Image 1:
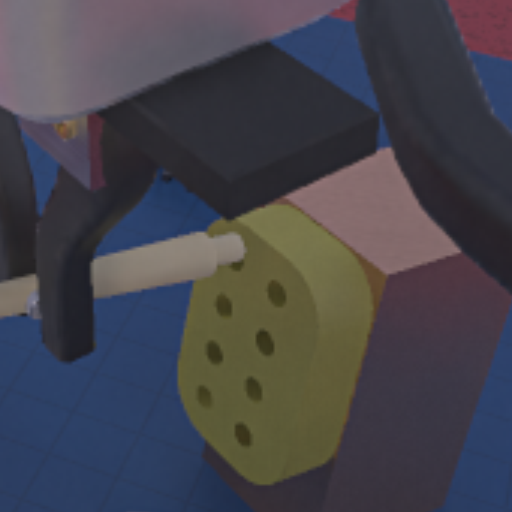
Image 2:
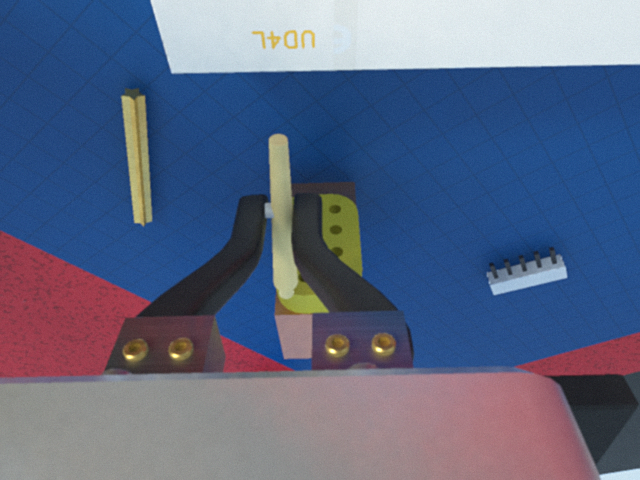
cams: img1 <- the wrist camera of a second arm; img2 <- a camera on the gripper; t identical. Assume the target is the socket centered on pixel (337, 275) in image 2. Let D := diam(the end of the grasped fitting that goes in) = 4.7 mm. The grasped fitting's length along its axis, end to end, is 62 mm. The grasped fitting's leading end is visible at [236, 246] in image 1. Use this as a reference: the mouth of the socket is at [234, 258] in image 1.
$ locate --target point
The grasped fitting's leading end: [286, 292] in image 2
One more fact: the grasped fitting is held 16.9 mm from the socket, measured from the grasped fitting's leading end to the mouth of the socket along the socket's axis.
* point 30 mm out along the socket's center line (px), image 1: [100, 296]
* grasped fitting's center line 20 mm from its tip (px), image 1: [134, 270]
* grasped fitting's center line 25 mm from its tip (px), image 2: [283, 244]
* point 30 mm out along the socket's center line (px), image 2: [336, 222]
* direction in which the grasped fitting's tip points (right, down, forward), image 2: [-0.03, 0.62, 0.78]
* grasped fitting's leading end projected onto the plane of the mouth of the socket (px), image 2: [290, 319]
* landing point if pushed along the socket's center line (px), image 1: [313, 225]
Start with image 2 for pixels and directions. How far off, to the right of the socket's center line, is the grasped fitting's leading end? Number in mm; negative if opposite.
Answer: -17.9
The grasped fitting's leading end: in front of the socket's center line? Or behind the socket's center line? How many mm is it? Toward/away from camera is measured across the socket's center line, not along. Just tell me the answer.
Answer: in front, 16.4 mm
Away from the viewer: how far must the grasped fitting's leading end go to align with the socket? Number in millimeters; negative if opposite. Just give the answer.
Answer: 16.4
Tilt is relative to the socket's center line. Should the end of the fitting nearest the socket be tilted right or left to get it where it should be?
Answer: right
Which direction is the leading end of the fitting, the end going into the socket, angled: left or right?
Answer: left
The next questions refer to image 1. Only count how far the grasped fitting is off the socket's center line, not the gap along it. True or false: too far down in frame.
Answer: False
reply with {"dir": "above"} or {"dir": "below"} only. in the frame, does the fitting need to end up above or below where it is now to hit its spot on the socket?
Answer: {"dir": "below"}
